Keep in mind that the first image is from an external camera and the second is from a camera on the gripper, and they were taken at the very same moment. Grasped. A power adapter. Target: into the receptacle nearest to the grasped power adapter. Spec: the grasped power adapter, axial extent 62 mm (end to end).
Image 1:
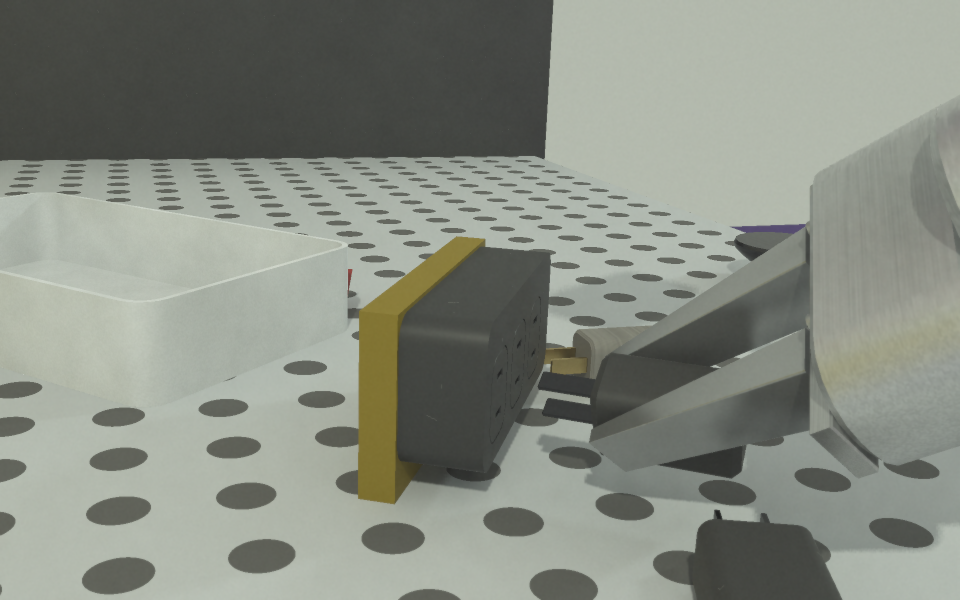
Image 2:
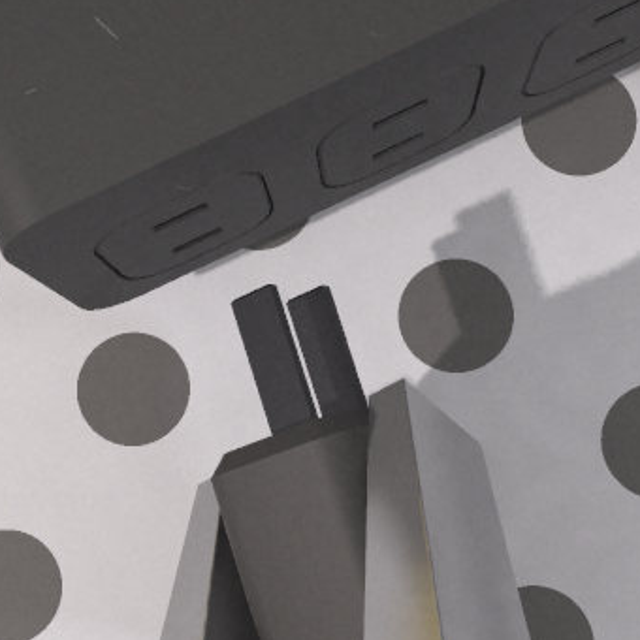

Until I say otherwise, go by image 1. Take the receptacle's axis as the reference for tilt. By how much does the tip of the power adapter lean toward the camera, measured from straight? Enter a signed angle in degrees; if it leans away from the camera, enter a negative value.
-7°
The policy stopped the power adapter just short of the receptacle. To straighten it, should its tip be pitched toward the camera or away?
Its tip should be pitched toward the camera.
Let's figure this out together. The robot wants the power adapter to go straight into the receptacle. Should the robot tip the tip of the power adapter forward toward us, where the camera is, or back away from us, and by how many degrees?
Forward toward us, 7 degrees.
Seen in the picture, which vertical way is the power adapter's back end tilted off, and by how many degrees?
Down, 2°
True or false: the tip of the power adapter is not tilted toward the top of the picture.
False
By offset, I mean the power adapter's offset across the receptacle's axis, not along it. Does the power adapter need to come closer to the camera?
Yes.
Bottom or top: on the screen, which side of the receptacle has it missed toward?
top
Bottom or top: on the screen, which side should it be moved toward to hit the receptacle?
bottom
